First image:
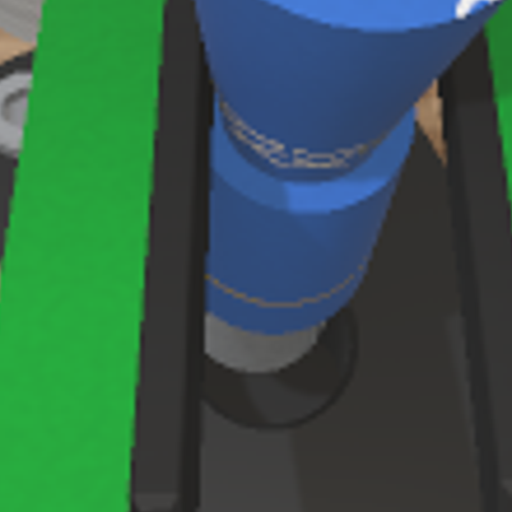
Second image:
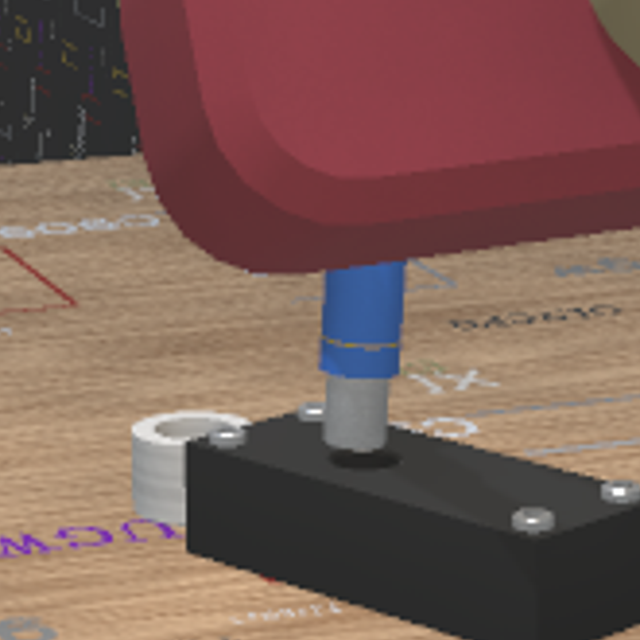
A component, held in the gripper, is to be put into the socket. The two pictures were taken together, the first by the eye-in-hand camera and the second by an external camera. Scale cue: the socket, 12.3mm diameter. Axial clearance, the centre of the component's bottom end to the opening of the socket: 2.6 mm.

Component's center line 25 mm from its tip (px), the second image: (363, 303)

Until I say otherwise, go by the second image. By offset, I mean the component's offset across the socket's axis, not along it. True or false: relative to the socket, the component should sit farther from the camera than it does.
False

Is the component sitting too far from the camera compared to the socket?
Yes
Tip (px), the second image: (354, 442)
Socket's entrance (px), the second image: (365, 459)
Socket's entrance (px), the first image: (270, 341)

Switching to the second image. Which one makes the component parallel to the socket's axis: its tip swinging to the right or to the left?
Right

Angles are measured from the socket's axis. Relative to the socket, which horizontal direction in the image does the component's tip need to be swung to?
Right
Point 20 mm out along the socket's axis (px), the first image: (274, 242)
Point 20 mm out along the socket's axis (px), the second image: (363, 348)
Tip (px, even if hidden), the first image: (254, 302)
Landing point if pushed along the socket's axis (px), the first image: (254, 314)
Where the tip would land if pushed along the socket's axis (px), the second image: (354, 456)

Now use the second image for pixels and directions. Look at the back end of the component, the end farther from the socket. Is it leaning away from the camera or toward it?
Away

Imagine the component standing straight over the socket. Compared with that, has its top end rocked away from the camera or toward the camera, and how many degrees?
Away from the camera, 1.7 degrees.
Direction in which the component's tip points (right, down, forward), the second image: [-0.05, 0.99, 0.13]
